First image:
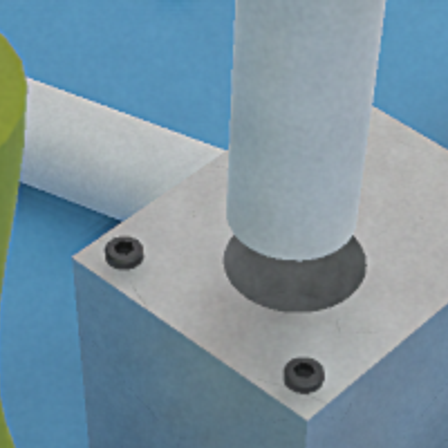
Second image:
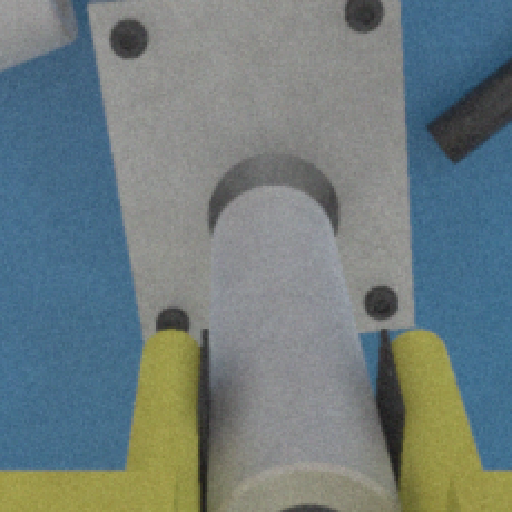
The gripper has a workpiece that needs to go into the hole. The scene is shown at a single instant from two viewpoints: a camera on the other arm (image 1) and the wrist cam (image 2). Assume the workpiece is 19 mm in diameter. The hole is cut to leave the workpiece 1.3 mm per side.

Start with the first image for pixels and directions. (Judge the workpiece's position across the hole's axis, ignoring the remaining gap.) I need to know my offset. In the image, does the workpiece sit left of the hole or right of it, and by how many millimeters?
Left of it, 0.9 mm
